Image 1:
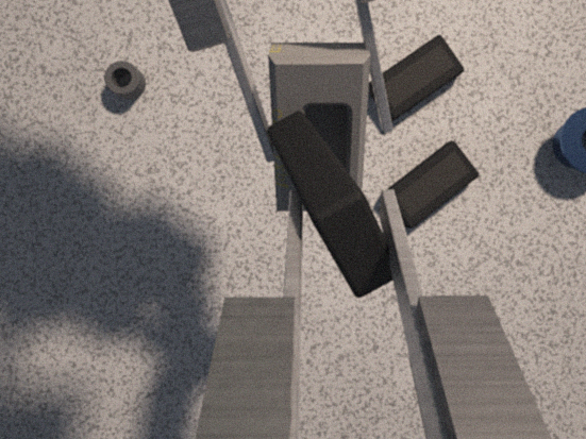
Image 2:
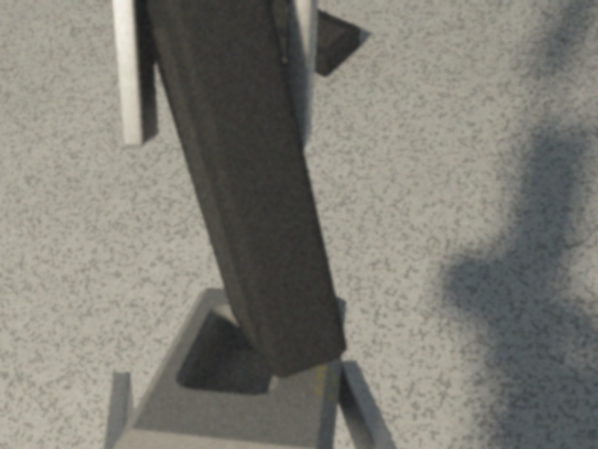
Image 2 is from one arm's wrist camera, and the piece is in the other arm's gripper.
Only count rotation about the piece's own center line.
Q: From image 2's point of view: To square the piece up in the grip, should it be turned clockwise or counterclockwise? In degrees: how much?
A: Clockwise, 24.7°
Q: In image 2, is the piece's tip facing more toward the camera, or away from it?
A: Away
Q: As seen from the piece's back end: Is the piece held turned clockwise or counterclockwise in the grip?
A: Counterclockwise
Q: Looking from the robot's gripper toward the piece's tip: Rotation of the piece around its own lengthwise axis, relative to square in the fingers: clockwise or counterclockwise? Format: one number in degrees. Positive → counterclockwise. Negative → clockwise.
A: 24.7
